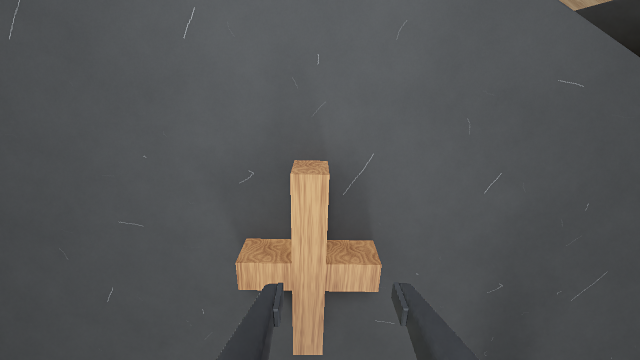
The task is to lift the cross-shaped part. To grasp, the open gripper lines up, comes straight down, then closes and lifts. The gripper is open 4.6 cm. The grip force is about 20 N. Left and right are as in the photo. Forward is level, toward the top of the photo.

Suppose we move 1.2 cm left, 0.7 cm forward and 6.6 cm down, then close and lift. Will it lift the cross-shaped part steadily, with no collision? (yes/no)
no
